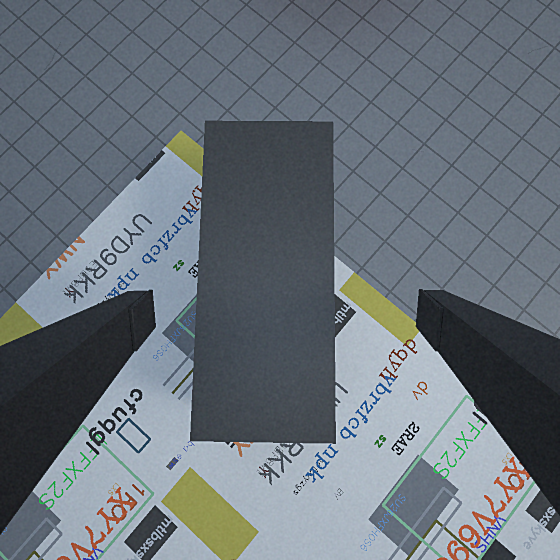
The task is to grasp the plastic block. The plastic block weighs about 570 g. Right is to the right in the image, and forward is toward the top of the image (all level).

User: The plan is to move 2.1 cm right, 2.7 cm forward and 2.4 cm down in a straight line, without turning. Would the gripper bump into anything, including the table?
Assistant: Yes
